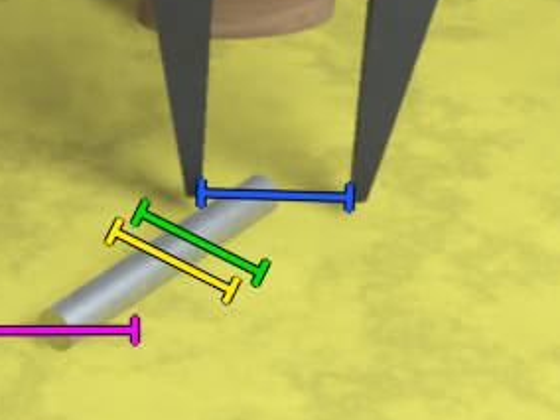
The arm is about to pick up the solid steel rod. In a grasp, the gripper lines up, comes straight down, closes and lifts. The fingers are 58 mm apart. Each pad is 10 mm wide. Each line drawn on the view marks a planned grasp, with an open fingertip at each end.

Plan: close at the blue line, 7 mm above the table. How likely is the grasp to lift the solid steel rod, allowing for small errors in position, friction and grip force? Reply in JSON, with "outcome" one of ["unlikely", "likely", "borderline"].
{"outcome": "unlikely"}
